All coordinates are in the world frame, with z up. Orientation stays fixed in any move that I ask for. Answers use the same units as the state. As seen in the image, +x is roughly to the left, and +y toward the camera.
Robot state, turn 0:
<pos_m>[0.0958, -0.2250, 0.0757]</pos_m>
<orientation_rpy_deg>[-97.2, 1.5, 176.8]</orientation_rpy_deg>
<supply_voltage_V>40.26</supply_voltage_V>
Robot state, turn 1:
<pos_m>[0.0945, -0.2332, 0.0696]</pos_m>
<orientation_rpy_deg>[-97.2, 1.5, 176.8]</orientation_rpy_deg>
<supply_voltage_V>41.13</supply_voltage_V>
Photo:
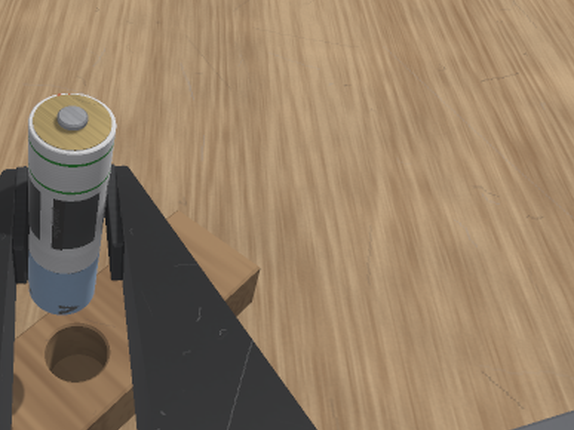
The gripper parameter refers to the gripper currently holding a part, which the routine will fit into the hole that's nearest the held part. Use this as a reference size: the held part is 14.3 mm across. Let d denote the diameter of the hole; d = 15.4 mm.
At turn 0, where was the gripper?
[0.0958, -0.2250, 0.0757]
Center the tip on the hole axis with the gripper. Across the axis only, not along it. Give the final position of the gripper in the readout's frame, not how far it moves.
[0.0924, -0.2323, 0.0696]
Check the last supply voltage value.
41.13 V
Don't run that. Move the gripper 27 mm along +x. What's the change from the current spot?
[0.0270, 0.0000, 0.0000]
